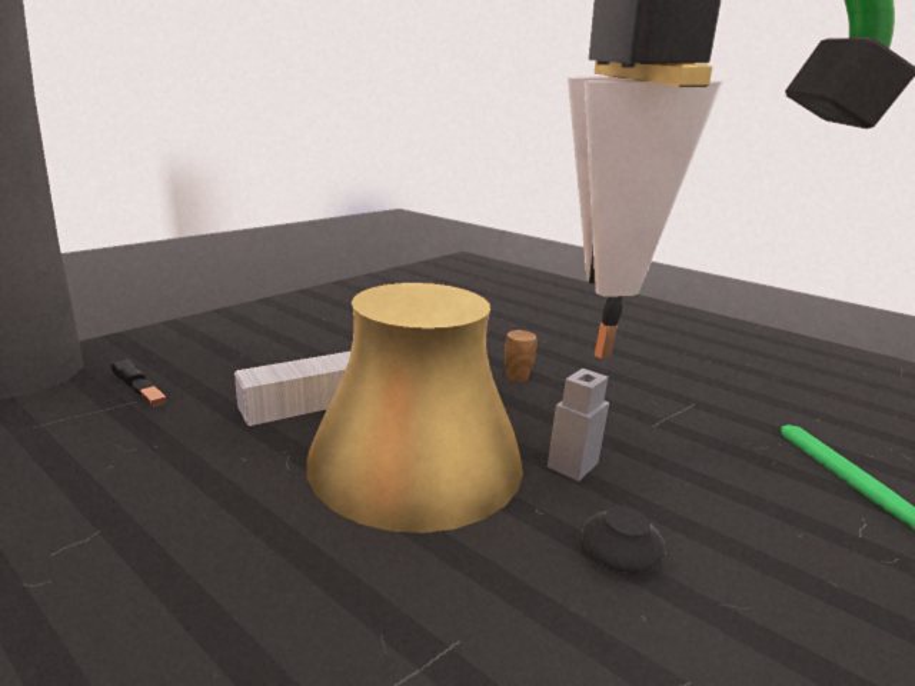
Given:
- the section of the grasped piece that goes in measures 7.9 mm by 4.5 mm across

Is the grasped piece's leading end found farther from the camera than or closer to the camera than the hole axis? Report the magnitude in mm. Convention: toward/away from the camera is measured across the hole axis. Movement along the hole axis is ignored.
11.7 mm farther

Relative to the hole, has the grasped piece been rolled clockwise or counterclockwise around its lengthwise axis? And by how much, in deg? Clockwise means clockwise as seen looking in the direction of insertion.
Can't tell exactly from this view: probably between 28° clockwise and 11° counterclockwise. I'd look again from closer, or from another side.

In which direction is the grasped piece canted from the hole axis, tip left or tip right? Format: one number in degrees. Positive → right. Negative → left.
-2

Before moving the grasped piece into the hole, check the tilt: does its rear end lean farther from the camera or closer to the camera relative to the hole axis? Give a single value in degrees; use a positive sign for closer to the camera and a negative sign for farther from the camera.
-5

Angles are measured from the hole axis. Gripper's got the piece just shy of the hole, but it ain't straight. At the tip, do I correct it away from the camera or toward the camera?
Away

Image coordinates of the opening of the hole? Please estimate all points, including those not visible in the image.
[587, 377]

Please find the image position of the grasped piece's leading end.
[602, 356]

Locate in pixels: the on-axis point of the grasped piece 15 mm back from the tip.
[609, 325]

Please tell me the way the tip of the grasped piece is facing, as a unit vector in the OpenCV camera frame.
[-0.12, 0.94, 0.32]

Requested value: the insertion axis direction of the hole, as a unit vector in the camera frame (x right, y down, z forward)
[-0.05, 0.92, 0.40]

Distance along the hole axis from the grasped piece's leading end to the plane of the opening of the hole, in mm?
6.9 mm

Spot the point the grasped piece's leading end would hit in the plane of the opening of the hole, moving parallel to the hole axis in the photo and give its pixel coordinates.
[600, 369]
